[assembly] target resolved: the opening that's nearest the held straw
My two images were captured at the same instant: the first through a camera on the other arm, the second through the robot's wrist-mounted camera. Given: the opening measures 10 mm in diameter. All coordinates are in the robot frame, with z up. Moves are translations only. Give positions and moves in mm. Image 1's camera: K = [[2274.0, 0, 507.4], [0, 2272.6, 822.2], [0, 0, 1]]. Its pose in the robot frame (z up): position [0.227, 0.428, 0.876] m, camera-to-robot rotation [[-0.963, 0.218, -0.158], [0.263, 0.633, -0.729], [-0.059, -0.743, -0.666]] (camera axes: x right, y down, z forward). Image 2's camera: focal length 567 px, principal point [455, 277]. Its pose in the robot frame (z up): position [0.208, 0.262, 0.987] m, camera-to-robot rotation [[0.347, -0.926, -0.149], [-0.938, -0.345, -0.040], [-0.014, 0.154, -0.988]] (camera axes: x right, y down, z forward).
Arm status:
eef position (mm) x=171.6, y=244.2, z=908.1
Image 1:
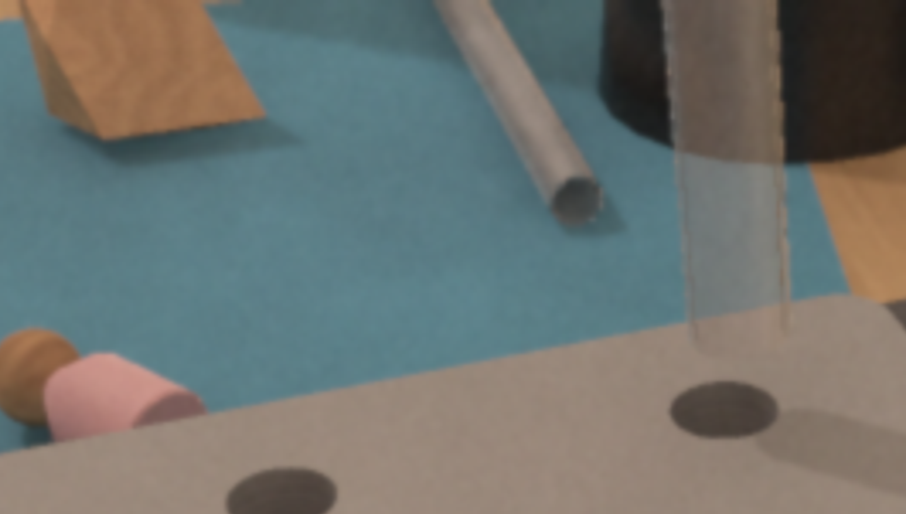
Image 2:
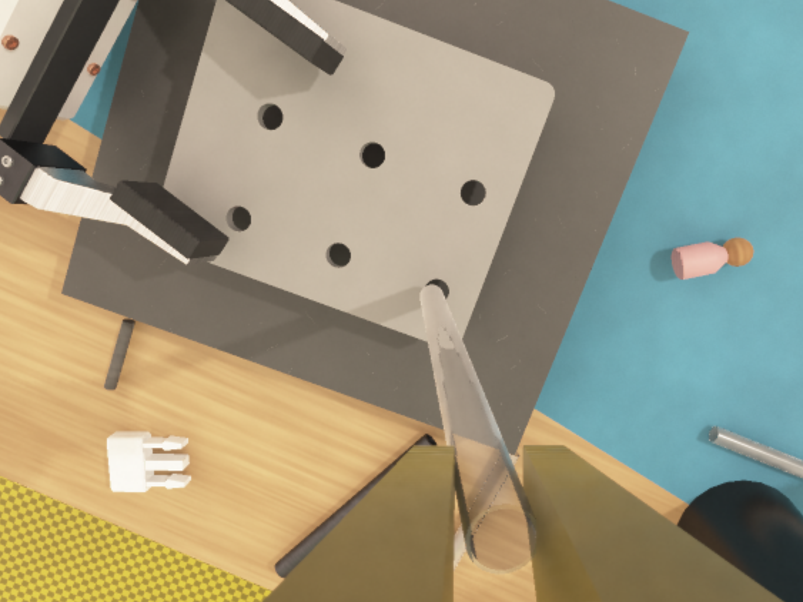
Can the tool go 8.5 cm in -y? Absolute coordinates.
x=171.6, y=159.2, z=908.1
